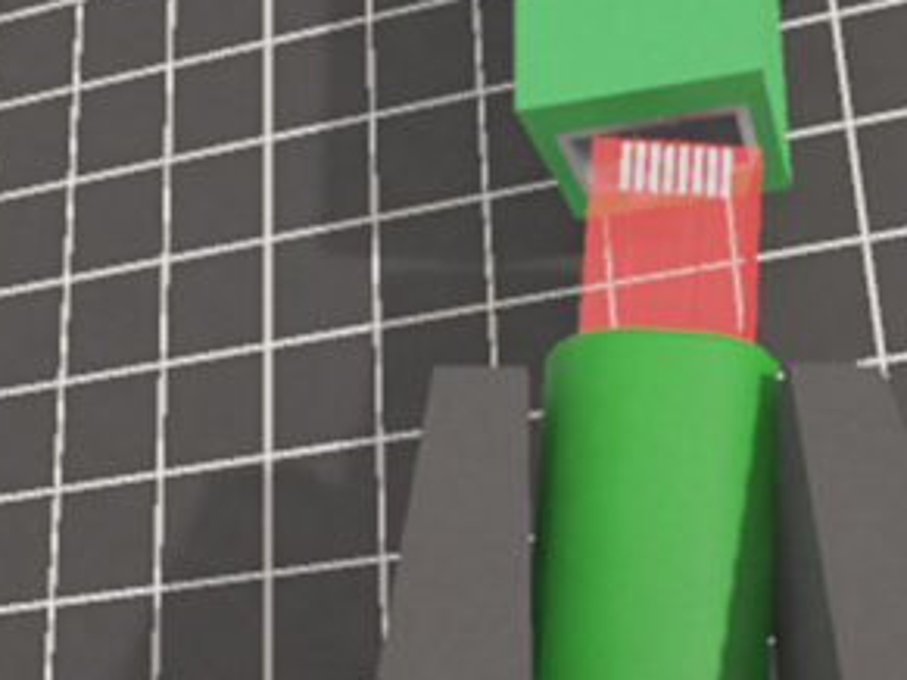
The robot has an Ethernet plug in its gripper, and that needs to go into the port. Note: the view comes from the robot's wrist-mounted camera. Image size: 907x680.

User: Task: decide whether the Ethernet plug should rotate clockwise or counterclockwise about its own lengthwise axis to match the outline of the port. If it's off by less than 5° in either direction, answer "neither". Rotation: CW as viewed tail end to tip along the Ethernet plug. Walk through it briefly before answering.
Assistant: Across its tip, its midline runs from (592, 157) to (753, 169)
Matched to the port, that would run from (594, 169) to (753, 157)
So it's rolled about 17° clockwise
=> Counterclockwise

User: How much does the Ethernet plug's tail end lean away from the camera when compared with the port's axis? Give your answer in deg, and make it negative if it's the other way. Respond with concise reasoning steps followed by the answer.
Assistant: If it were straight, the Ethernet plug would be seen about 60° from end-on
It's seen about 62° from end-on
Its tail end leans 62 - 60 = 2° away from the camera, so its tip points toward the camera
=> 2

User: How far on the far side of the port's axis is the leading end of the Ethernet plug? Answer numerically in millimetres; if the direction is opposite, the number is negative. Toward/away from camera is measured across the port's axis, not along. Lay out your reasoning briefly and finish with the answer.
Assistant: Tip at (672, 163), port at (660, 151)
Gap along the axis ≈ 2.9 mm
Pushed straight in, it lands at (671, 128)
Its miss has a component of 22.1 px toward the camera
Scale that way ≈ 7.25 px/mm
Offset = 22.1 / 7.25 = 3.0 mm
=> -3.0

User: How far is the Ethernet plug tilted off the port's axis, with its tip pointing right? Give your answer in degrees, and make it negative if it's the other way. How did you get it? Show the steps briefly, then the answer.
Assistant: Tip at (672, 163)
30 mm back along its center line: (652, 573)
If it were straight, that would be at (690, 571)
The difference has a component of 38.3 px left
At about 15.2 px/mm, that's 38.3 / 15.2 = 2.5 mm
Its tail end leans asin(2.5 / 30) = 5° that way, so its tip points right
=> 5

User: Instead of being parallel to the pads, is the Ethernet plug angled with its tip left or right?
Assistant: Right
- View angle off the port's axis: 60°
